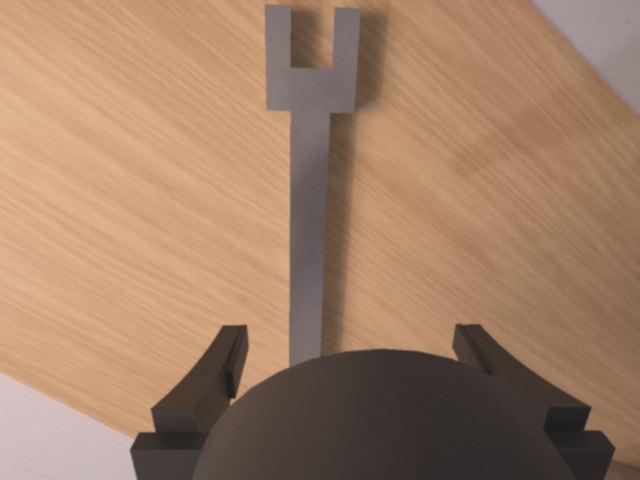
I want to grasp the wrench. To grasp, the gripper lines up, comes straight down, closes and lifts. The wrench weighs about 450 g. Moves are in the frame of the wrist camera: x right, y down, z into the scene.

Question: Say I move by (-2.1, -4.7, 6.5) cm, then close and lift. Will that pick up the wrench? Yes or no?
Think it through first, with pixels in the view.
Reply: Open fingertips: (232, 223) and (375, 223)
Their height above the table: 0.2 cm
Way in: clear.
The fingers overlap it by 0.9 cm from their tips.
Width at the pads: 1.9 cm
Once gripped, the pads press on it head-on.
Weight: about 450 g
Center of mass: (307, 226), 0.1 cm horizontally from the middle of where it's gripped
The pads can hold that.
Answer: Yes
